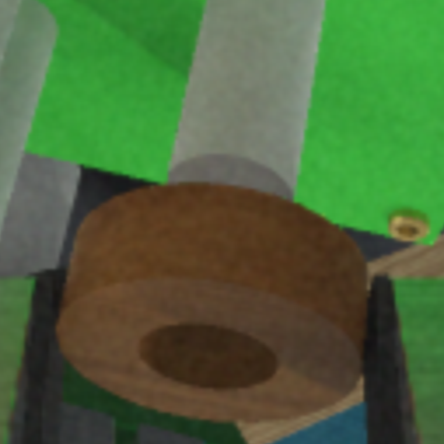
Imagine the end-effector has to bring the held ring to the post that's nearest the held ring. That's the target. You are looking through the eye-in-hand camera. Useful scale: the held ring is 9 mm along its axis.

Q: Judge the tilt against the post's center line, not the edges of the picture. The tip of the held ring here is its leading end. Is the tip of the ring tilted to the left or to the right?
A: The tip is tilted to the left.
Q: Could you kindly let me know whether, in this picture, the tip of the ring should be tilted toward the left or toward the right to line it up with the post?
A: The tip should be tilted toward the right.
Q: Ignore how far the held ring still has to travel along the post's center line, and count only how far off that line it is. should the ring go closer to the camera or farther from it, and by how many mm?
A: closer to the camera, 1.1 mm
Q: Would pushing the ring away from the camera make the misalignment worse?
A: Yes
